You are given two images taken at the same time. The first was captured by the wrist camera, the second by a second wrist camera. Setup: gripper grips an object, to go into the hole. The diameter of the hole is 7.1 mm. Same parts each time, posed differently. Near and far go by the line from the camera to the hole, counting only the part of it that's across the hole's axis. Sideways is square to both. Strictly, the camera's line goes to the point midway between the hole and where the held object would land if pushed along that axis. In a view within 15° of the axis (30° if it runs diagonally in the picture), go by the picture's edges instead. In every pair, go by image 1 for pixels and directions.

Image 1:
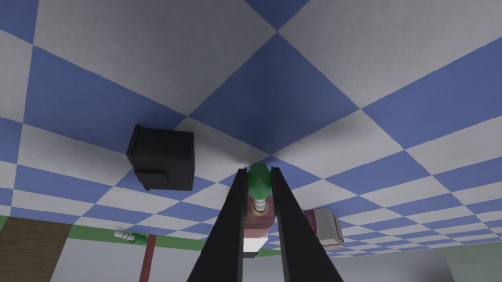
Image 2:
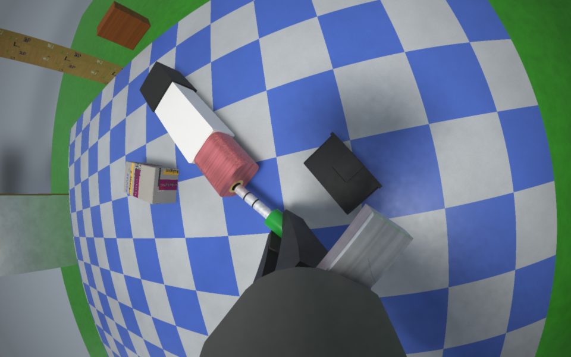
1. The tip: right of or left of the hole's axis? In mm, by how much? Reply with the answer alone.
0.0 mm

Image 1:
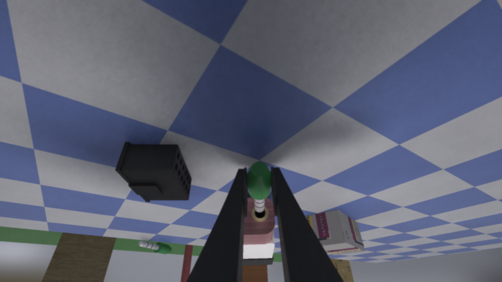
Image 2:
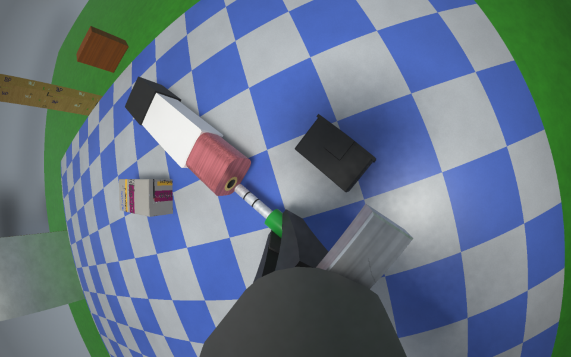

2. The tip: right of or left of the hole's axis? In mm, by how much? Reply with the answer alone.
0.2 mm left
